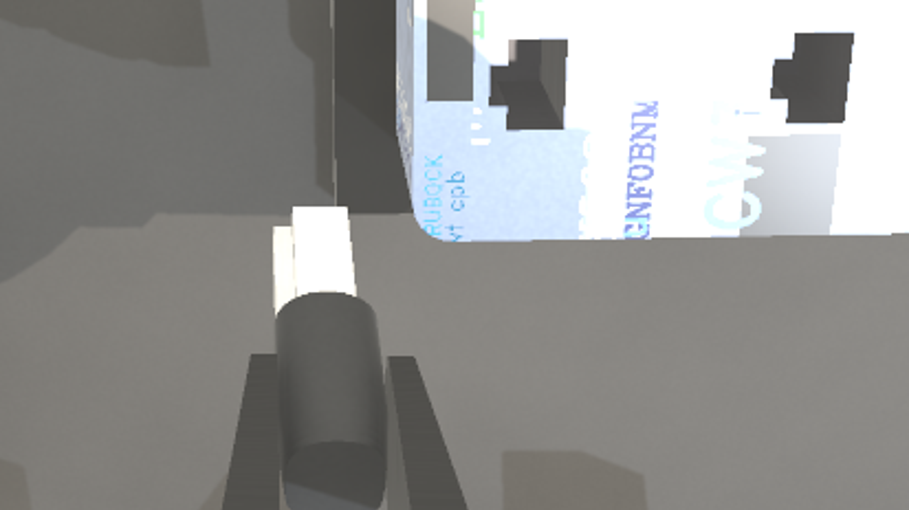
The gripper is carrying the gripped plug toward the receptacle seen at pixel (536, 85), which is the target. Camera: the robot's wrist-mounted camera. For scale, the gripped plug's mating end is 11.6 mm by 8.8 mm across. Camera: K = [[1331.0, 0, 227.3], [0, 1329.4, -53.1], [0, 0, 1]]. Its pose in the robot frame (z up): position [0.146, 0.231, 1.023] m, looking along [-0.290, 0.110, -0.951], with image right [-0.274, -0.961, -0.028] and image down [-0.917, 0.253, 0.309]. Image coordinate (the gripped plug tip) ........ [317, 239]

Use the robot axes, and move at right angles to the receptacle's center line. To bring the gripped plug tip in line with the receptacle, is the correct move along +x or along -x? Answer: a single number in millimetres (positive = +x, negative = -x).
11

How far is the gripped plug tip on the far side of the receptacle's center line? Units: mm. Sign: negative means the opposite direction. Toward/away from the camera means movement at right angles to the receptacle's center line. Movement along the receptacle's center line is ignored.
12

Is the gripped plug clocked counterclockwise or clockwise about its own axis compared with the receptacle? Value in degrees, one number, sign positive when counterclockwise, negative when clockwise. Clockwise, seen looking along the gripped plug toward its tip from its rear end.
-2.5

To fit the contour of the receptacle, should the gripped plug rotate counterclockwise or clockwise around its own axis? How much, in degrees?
2.5° counterclockwise

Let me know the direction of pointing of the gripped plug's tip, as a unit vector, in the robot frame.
[0.25, -0.05, -0.97]

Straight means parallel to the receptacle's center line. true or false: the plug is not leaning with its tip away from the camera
true

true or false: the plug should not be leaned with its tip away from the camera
false

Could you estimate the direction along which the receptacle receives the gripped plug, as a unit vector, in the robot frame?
[0.00, 0.00, -1.00]
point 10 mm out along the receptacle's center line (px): [553, 120]
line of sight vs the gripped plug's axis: 45.3°
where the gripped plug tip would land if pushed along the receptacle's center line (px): [316, 220]
